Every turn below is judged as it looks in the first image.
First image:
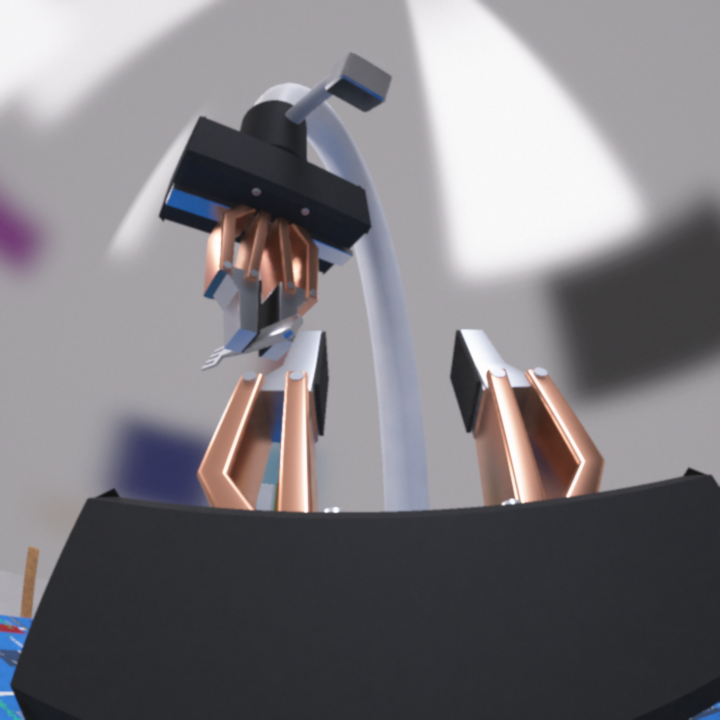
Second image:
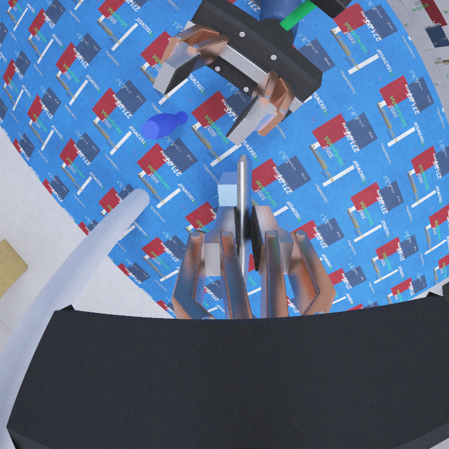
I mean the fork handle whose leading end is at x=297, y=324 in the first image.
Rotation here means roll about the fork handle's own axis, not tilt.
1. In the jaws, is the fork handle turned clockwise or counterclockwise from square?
Clockwise
